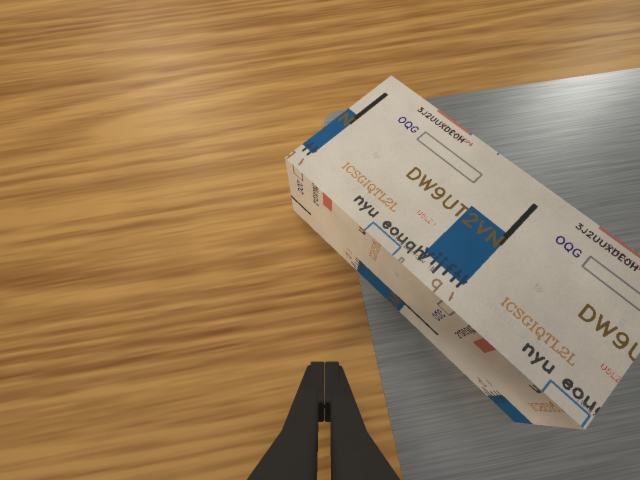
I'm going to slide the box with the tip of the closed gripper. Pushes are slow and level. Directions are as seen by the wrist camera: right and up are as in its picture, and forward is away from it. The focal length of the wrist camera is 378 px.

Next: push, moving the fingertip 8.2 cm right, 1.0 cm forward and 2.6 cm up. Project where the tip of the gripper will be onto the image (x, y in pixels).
[489, 311]

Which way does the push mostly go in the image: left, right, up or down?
right

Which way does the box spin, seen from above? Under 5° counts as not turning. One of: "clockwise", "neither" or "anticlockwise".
anticlockwise

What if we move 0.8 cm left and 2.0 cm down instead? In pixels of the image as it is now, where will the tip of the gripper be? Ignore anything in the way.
[307, 414]

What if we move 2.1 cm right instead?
[368, 370]
